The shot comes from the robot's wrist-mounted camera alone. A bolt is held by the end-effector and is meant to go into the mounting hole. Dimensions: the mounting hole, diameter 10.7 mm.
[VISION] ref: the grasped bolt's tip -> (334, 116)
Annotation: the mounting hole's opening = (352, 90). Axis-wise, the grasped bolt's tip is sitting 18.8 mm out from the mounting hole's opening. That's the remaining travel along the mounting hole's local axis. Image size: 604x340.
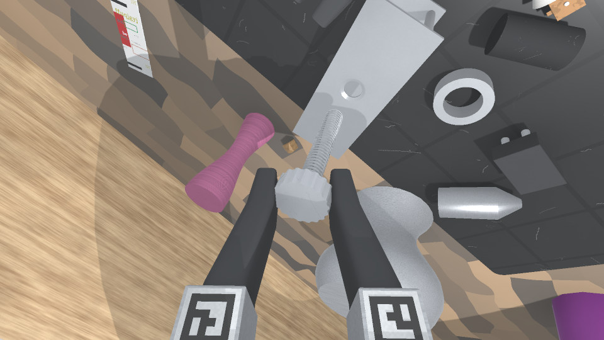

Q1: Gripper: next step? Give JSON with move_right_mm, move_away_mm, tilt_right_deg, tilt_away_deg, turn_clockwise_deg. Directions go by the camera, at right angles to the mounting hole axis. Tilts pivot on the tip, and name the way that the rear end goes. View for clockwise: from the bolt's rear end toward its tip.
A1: {"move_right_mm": 2.8, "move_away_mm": -7.8, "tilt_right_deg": -3, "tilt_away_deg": 4, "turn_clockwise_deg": 0}
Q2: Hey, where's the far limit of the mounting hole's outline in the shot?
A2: (348, 97)
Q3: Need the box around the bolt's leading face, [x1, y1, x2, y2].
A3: [326, 108, 343, 123]
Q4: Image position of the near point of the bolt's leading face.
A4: (337, 109)
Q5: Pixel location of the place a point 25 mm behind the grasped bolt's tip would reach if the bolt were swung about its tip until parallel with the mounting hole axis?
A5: (320, 144)
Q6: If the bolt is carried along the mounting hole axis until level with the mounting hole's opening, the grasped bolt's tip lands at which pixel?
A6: (343, 98)
